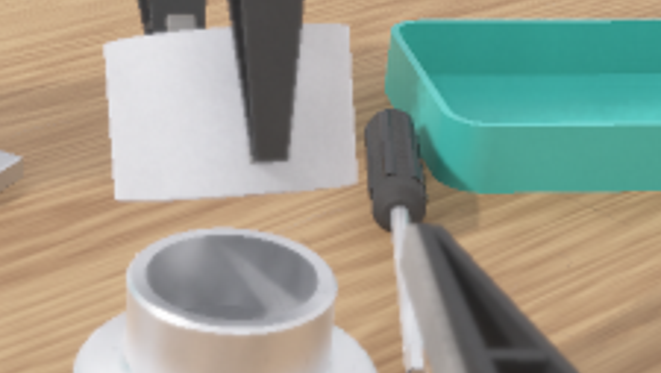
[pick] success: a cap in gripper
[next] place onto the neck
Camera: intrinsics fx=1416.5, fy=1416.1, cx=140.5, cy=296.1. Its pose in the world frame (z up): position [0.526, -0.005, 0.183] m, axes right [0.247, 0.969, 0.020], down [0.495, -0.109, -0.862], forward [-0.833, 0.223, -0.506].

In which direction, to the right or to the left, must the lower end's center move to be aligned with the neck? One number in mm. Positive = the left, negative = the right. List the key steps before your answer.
Lower end at [235, 192], neck at [231, 275]
Gap along the axis ≈ 16.7 mm
Pushed straight on, it lands at [231, 270]
Its miss has a component of 1.0 px to the left
Scale that way ≈ 5.22 px/mm
Offset = 1.0 / 5.22 = 0.2 mm
=> -0.2
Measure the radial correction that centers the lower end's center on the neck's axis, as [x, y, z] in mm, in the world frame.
[1.9, -0.4, 0.0]
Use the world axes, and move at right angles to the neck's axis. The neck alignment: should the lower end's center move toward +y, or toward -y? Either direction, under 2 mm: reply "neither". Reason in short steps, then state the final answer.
Move to the right ≈ 0.2 mm, along [0.33, 0.94, 0.00]
Move away from the viewer ≈ -1.9 mm, along [-0.94, 0.33, 0.00]
y: 0.2 × 0.94 + -1.9 × 0.33 = -0.4 mm
=> neither
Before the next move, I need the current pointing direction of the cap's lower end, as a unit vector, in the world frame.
[0.42, -0.02, -0.91]
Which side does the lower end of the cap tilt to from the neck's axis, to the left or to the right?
right
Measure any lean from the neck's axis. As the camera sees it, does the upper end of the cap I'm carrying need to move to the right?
Yes
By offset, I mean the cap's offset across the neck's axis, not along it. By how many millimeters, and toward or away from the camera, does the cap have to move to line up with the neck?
1.9 mm toward the camera.
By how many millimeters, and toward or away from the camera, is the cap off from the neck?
1.9 mm away from the camera.
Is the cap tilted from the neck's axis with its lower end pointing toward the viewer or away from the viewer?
toward
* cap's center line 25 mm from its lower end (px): [227, 56]
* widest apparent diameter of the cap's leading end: 241 px
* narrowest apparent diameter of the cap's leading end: 10 px
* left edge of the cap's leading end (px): [116, 200]
